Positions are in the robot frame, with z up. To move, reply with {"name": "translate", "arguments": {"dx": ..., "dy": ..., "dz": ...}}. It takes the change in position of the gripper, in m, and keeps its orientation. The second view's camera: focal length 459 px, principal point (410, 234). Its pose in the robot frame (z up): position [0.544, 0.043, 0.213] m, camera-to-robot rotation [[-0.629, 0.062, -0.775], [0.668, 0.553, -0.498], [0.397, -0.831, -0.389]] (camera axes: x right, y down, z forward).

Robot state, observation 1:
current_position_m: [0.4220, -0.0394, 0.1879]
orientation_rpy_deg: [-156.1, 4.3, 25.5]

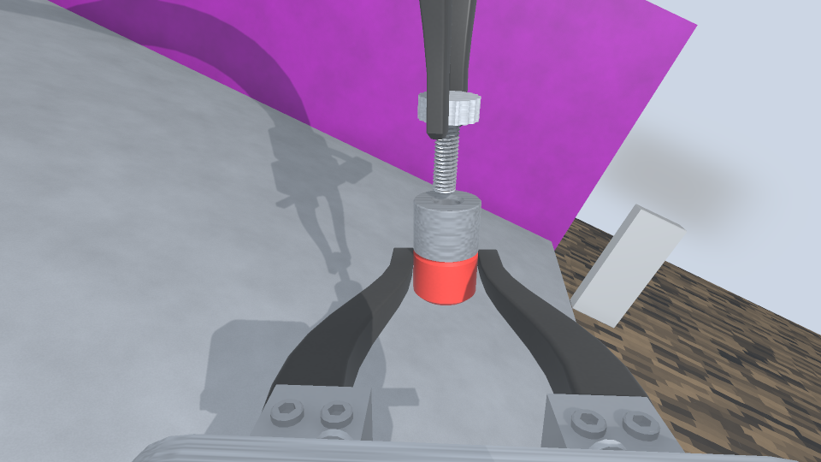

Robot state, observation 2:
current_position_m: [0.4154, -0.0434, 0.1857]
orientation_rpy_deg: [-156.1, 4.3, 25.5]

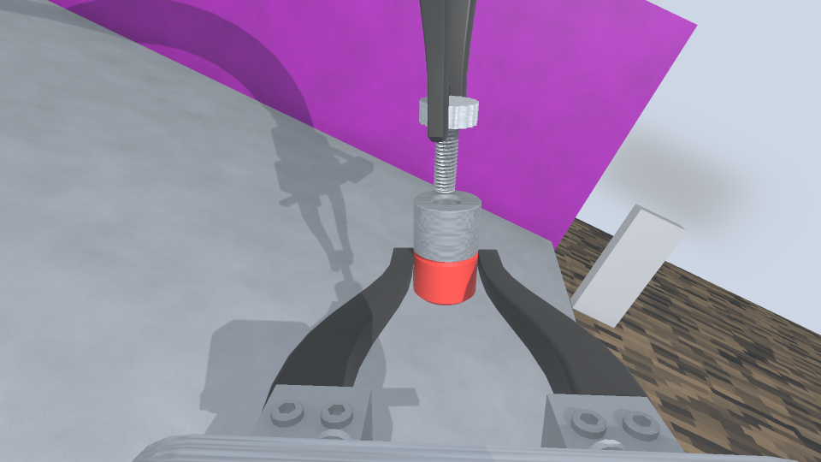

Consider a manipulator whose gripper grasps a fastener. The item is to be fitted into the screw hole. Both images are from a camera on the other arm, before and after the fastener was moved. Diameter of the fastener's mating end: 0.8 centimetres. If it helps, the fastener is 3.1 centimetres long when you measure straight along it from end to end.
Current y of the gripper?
-0.0434
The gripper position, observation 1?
[0.4220, -0.0394, 0.1879]
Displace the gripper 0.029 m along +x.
{"name": "translate", "arguments": {"dx": 0.0290, "dy": 0.0000, "dz": 0.0000}}
